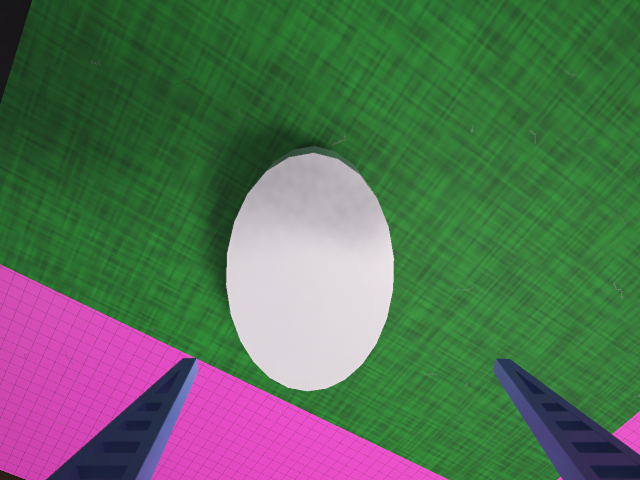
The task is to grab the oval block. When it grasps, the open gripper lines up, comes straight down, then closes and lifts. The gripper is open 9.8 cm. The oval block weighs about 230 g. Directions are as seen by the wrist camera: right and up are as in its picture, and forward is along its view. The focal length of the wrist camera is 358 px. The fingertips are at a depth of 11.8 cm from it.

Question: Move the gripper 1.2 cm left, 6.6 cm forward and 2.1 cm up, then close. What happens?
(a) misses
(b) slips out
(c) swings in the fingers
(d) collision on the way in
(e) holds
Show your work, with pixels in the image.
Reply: Open fingertips: (219, 278) and (409, 279)
Their height above the table: 2.3 cm
Way in: clear.
The fingers overlap it by 0.7 cm from their tips.
Width at the pads: 8.2 cm
Once gripped, the pads press on it head-on.
Weight: about 230 g
Center of mass: (310, 273), 0.2 cm horizontally from the middle of where it's gripped
The pads can hold that.
Answer: e

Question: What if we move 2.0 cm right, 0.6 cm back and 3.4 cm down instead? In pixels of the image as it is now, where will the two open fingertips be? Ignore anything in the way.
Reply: (256, 478) and (567, 478)

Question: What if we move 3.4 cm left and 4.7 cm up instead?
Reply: (93, 222) and (390, 223)
